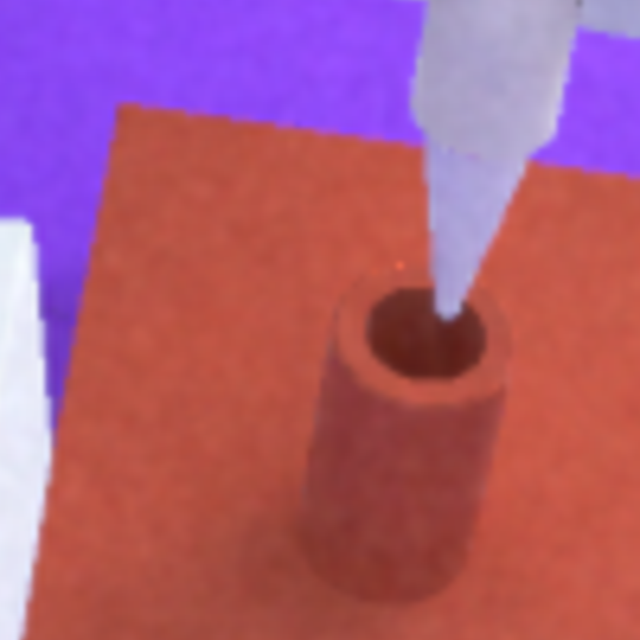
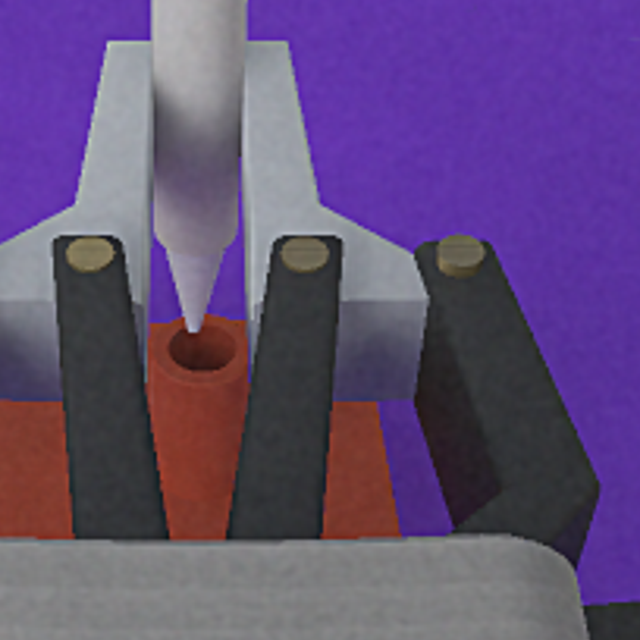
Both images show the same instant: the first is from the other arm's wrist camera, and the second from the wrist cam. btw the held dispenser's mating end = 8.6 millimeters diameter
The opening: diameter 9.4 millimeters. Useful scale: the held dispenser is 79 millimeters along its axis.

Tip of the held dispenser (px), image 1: [446, 308]
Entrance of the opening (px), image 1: [425, 333]
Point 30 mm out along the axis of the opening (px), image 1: [482, 56]
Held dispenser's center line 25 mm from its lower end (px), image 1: [494, 54]
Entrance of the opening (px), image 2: [202, 347]
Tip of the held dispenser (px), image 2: [193, 327]
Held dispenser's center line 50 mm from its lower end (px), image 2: [198, 38]
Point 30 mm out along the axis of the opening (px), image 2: [202, 176]
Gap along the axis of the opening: 0.0035 m
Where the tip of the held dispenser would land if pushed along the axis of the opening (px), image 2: [193, 346]
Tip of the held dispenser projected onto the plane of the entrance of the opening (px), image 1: [440, 339]

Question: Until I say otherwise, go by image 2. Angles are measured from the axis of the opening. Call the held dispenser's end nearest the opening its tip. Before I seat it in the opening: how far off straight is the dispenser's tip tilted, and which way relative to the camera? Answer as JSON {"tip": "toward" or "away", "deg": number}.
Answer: {"tip": "away", "deg": 5.1}

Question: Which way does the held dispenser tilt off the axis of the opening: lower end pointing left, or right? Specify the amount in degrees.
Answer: Left, 0.7 degrees

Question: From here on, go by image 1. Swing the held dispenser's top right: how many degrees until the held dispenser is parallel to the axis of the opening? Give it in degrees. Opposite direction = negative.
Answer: 0.9
